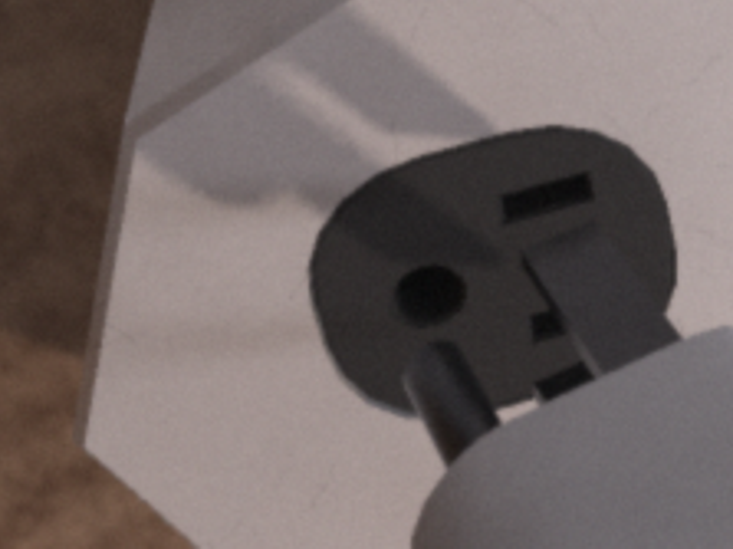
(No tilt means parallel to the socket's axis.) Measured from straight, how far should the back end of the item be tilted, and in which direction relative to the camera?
2°, away from the camera

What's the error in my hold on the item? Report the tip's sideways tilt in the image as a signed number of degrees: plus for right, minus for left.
-18°

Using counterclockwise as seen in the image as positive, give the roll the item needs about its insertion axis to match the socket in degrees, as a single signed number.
7

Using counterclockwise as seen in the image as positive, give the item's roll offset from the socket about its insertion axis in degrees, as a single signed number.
-7

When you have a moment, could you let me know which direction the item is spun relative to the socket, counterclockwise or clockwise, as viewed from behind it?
Clockwise

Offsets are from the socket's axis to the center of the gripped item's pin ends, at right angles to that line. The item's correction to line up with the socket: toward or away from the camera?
Away

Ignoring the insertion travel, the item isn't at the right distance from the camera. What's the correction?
Move it farther from the camera.
